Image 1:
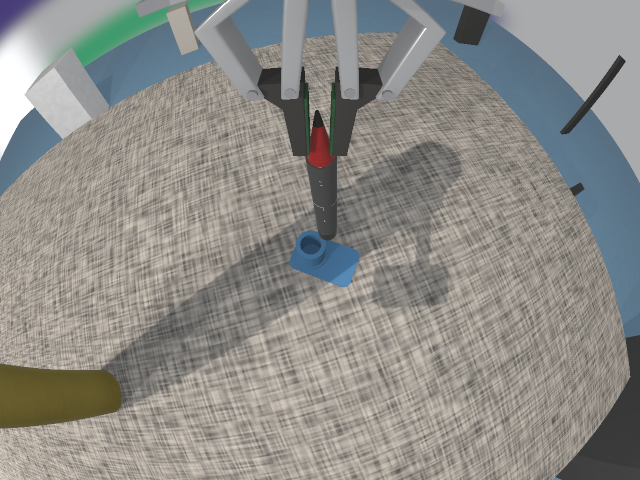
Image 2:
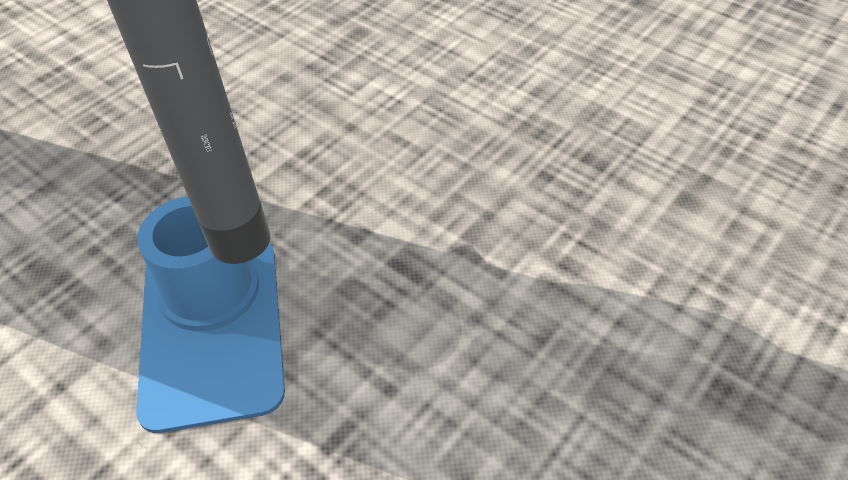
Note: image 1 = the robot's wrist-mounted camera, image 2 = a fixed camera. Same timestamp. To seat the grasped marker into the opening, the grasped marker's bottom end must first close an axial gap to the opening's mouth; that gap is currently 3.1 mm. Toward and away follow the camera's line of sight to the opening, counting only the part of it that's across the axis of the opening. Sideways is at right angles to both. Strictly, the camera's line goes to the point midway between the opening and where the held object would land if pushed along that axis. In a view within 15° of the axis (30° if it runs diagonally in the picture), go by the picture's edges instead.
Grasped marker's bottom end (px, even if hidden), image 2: x=241, y=242
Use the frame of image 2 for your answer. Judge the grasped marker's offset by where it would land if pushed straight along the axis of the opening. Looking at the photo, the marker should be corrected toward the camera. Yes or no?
No
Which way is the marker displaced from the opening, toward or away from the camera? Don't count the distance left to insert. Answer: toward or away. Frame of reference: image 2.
toward
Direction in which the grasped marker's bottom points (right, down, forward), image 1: [0.06, 0.34, 0.94]
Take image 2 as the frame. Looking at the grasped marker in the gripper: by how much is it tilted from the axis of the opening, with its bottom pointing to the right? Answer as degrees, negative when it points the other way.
2
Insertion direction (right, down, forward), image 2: [0.02, 0.64, 0.76]
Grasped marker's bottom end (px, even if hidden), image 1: x=327, y=232
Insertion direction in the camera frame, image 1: [0.00, 0.37, 0.93]
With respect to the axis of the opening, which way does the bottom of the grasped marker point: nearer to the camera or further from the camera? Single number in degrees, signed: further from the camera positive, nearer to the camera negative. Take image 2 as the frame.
-3
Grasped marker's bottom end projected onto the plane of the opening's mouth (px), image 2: x=243, y=249
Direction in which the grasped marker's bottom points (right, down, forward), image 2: [0.07, 0.67, 0.74]
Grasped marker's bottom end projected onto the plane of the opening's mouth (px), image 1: x=327, y=233
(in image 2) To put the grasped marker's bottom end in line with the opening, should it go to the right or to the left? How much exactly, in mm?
Left, 13.7 mm
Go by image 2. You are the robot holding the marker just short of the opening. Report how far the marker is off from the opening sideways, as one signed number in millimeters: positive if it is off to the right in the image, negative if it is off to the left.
+13.7 mm
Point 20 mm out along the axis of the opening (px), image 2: x=168, y=184
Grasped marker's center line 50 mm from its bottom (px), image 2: x=191, y=106
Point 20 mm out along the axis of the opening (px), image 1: x=309, y=236
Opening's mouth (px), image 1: x=310, y=244
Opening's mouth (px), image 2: x=186, y=230
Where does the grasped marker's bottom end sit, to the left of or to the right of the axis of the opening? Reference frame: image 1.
Right
